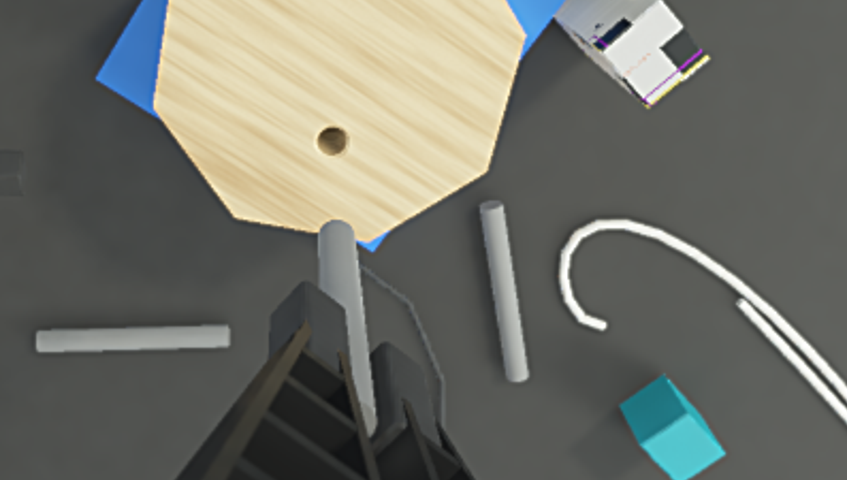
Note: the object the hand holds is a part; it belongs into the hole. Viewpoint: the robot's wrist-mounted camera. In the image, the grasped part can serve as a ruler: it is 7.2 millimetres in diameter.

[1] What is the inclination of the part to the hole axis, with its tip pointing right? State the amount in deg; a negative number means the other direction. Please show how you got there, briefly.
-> Tip at (336, 236)
20 mm back along its center line: (339, 282)
If it were straight, that would be at (339, 282)
The difference has a component of 0.0 px left
At about 5.75 px/mm, that's 0.0 / 5.75 = 0.0 mm
Its back end leans asin(0.0 / 20) = 0° that way
Answer: 0
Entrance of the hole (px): (331, 142)
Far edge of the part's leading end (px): (337, 253)
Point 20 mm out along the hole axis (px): (334, 169)
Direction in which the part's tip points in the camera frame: [0.01, -0.39, 0.92]
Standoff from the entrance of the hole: 57.2 mm
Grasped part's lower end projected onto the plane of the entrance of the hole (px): (329, 144)
